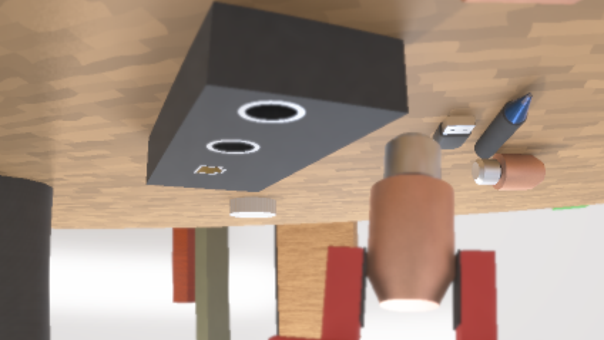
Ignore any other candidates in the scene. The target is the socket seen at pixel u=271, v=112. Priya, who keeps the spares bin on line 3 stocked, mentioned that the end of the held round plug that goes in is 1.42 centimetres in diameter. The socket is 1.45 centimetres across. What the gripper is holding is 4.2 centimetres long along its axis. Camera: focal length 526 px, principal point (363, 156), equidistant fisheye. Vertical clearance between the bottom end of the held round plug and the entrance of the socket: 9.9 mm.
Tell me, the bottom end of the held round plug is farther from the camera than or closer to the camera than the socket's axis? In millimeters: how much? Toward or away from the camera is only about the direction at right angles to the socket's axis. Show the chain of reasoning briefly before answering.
Leading end at (412, 142), socket at (271, 112)
Gap along the axis ≈ 9.9 mm
Pushed straight in, it lands at (410, 105)
Its miss has a component of 3.7 px closer to the camera
Scale that way ≈ 1.24 px/mm
Offset = 3.7 / 1.24 = 3.0 mm
=> 3.0 mm closer
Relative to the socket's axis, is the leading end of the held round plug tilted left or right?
right
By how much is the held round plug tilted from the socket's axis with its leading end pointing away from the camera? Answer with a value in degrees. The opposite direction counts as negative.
14
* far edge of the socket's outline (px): (274, 120)
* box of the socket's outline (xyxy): [244, 103, 298, 120]
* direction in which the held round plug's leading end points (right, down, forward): [0.05, -0.89, 0.46]
